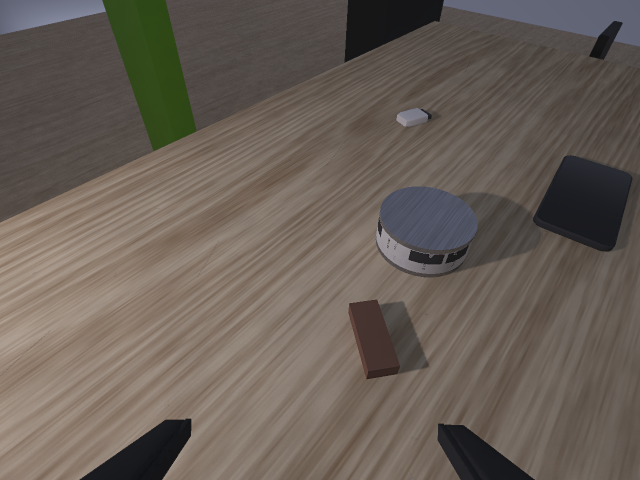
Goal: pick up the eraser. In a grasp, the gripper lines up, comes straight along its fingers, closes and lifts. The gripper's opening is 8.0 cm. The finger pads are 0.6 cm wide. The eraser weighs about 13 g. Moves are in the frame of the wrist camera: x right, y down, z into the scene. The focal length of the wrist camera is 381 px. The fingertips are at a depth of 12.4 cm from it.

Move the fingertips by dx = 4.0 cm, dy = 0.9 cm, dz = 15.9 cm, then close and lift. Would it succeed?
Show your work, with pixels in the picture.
Open fingertips: [318, 333] and [425, 335]
Their height above the table: 0.9 cm
Way in: clear.
The fingers overlap it by 0.8 cm from their tips.
Width at the pads: 2.4 cm
Once gripped, the pads press on it about 10° from head-on.
Weight: about 13 g
Center of mass: [372, 337]
The pads can hold that.
Answer: Yes.

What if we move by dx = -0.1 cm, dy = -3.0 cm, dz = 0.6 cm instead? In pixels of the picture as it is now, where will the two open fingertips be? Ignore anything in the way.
[195, 330] and [428, 334]

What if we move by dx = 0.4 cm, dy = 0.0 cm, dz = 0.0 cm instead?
[204, 426] and [450, 431]

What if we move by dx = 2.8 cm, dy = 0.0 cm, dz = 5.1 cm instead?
[290, 372] and [464, 375]

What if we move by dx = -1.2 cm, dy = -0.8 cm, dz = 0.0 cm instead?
[153, 403] and [400, 408]

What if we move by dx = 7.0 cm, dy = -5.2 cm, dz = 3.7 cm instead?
[387, 259] and [577, 263]

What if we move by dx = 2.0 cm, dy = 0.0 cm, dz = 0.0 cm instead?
[252, 426] and [498, 431]
